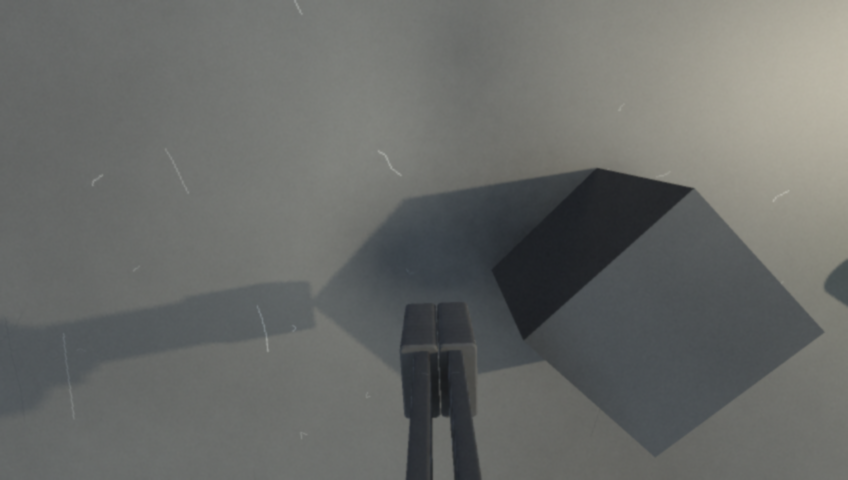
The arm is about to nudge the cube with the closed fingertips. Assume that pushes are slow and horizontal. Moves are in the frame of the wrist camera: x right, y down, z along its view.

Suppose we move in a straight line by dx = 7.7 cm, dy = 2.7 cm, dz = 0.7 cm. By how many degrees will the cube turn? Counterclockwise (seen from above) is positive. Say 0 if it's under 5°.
50
